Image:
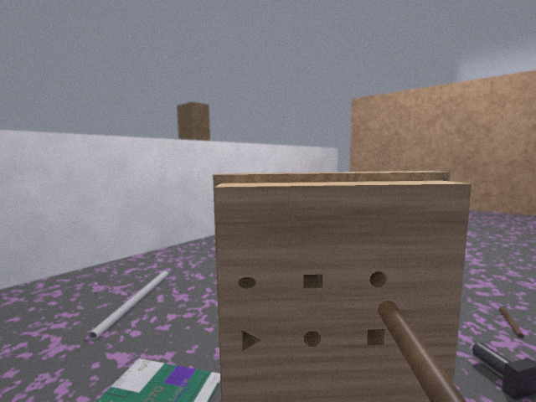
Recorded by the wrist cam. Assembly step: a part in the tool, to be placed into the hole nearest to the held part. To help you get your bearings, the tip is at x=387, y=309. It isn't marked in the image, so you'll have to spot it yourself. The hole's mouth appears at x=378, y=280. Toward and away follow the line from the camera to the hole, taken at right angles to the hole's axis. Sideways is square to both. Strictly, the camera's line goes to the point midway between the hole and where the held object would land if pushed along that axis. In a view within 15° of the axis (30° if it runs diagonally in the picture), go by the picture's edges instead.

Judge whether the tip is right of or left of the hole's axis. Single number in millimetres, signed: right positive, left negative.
-3.4
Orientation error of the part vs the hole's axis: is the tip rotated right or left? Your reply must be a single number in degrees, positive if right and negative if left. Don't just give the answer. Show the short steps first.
Tip at x=387, y=309
20 mm back along its center line: x=431, y=377
If it were straight, that would be at x=441, y=372
The difference has a component of 9.9 px left
At about 6.12 px/mm, that's 9.9 / 6.12 = 1.6 mm
Its tail end leans asin(1.6 / 20) = 5° that way, so its tip points right
Answer: +5
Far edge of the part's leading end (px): x=393, y=316
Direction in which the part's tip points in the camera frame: [0.05, -0.18, 0.98]
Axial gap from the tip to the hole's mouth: 15.4 mm
